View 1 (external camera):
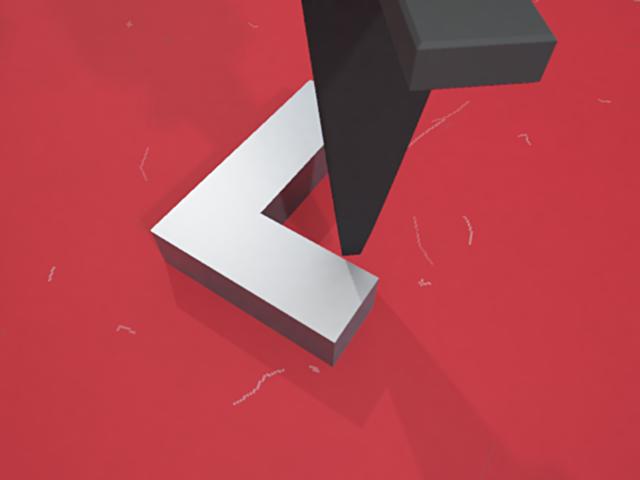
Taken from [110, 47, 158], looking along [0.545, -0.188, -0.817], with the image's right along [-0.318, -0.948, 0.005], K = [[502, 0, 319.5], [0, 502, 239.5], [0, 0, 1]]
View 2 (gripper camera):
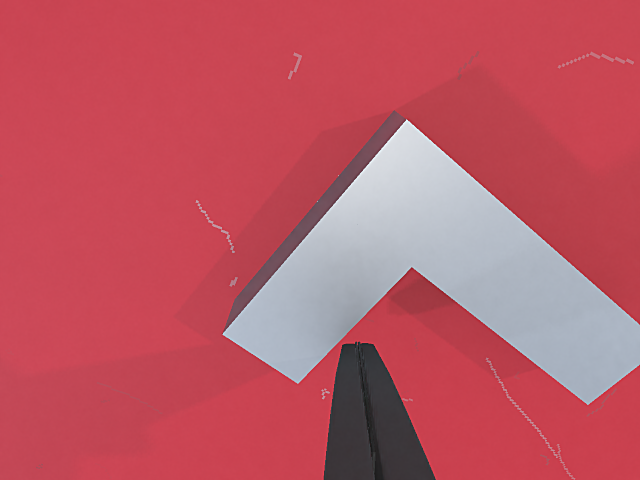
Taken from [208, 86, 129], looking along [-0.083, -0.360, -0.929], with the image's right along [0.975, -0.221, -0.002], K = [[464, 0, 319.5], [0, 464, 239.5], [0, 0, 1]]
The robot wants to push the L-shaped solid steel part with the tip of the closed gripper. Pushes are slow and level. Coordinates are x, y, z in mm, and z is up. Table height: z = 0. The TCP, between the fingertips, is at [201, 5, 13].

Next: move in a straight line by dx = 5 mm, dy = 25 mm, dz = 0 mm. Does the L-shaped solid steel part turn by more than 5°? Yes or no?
Yes

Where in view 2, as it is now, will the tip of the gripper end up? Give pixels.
[359, 272]

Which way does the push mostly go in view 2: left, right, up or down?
up

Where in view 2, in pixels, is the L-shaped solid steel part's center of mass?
[435, 271]
